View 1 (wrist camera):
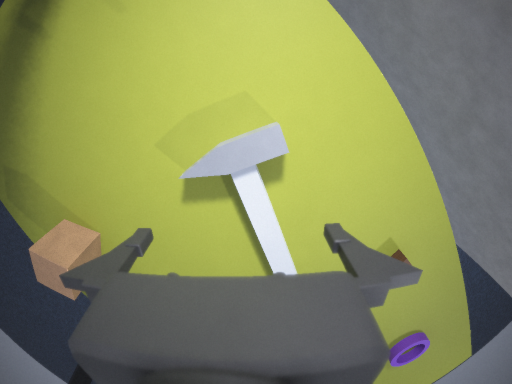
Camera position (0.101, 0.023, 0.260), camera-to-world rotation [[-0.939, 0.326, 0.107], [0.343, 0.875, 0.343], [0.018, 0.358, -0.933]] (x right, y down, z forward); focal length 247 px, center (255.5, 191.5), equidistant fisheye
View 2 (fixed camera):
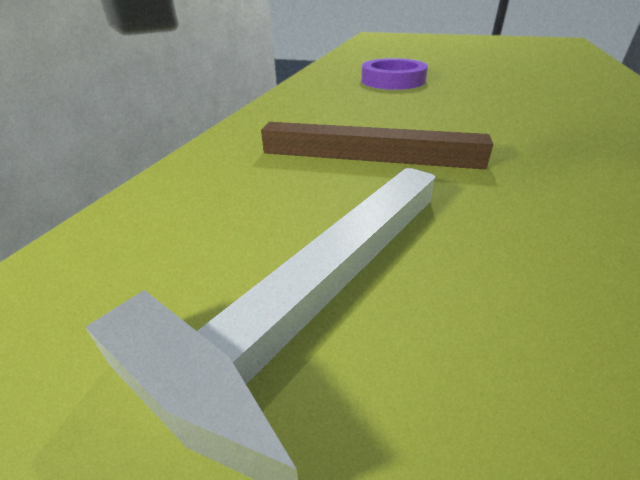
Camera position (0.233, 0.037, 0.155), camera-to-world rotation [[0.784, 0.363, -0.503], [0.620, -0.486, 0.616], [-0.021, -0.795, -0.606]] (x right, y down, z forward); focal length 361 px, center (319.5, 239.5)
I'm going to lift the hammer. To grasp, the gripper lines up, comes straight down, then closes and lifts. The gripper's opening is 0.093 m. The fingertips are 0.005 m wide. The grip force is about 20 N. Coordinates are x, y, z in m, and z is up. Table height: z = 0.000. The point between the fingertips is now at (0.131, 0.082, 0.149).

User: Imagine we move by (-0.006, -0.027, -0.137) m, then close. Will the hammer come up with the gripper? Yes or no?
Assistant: No
